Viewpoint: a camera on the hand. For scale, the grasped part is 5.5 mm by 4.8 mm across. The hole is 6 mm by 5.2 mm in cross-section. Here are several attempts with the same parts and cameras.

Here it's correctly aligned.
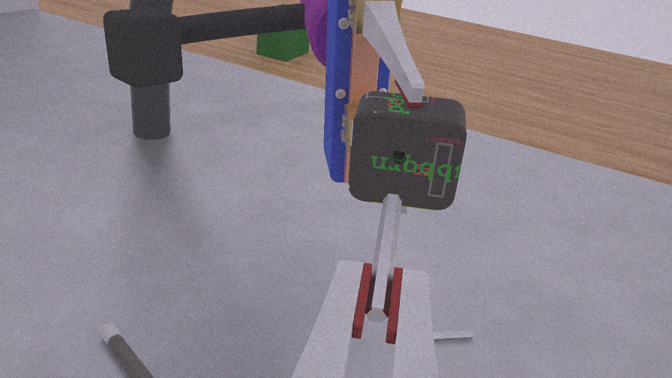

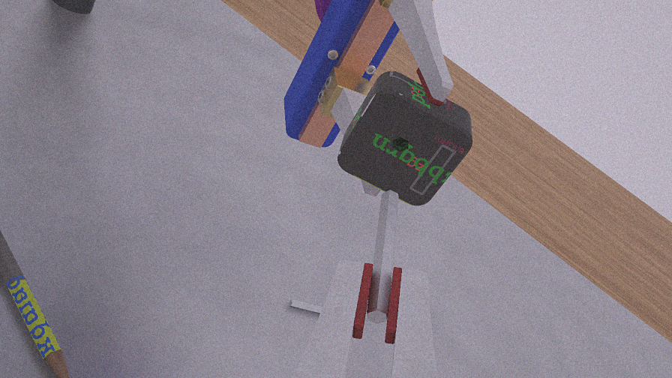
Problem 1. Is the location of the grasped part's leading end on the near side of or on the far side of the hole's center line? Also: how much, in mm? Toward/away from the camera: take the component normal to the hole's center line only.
far side, 2 mm
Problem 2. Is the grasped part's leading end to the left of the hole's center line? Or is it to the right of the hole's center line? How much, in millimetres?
left, 1 mm
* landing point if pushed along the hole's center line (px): (397, 148)

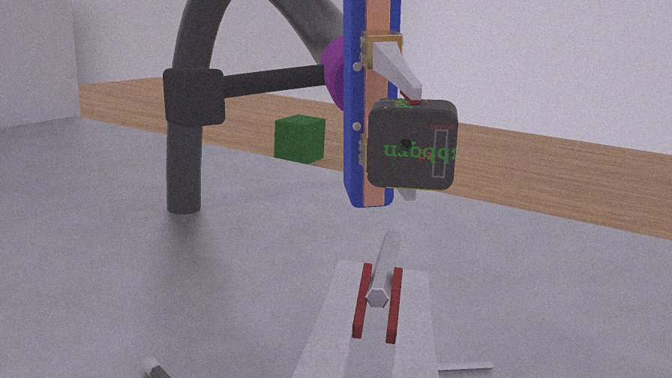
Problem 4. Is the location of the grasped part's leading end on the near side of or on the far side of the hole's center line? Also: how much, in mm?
far side, 5 mm
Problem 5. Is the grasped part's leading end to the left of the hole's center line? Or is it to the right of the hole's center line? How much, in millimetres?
right, 1 mm
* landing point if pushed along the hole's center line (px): (405, 157)

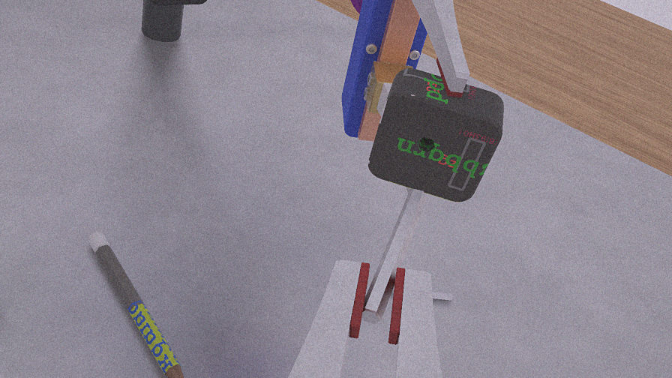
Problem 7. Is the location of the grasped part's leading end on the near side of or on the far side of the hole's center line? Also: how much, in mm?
far side, 2 mm
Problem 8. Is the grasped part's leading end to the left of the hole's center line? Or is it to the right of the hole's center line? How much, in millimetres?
right, 1 mm
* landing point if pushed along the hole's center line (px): (427, 150)

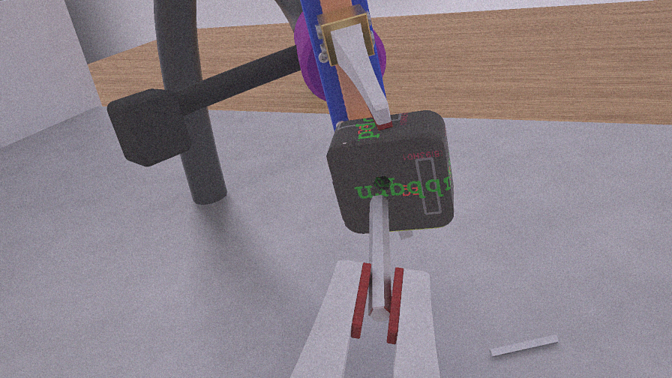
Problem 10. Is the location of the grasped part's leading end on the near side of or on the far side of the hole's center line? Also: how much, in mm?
near side, 1 mm
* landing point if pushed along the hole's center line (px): (382, 179)
